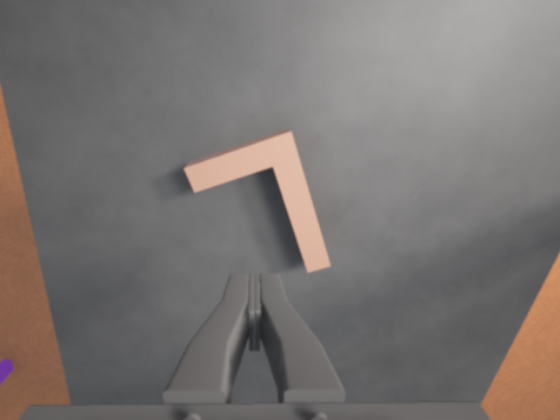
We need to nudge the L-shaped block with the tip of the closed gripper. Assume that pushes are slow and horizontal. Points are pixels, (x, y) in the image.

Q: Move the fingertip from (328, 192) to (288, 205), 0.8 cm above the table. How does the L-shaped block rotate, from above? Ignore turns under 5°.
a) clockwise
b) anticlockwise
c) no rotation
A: a
